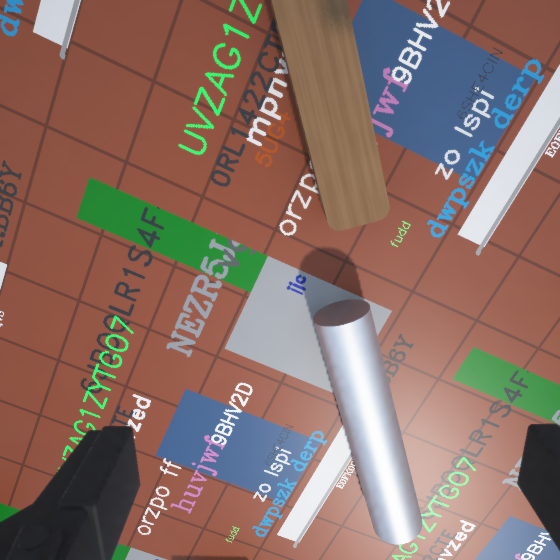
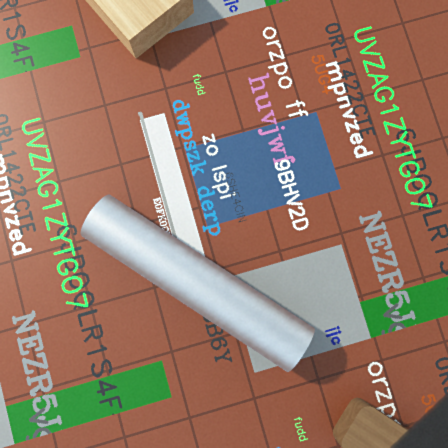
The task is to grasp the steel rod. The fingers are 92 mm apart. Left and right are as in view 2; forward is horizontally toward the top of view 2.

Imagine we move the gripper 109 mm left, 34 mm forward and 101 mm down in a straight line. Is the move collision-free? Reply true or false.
true
